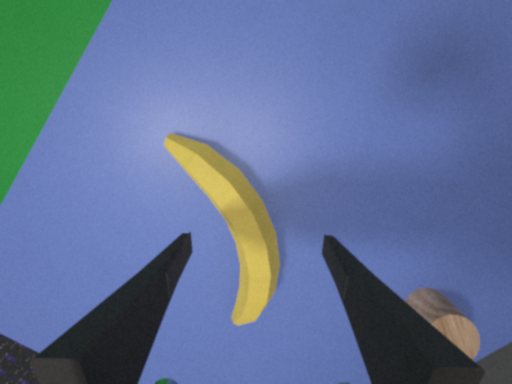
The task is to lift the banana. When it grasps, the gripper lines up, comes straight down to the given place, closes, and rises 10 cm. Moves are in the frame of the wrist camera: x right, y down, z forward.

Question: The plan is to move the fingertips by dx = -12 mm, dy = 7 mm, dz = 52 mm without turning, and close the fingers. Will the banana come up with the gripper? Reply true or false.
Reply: true

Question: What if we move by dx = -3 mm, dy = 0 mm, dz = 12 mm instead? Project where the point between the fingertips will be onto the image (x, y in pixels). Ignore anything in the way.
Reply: (252, 238)

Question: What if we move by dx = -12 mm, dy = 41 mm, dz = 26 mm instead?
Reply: (239, 295)

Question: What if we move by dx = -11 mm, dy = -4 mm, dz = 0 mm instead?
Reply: (238, 236)

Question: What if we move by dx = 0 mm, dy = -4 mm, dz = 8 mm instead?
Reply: (257, 233)

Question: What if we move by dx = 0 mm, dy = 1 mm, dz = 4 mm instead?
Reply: (257, 242)
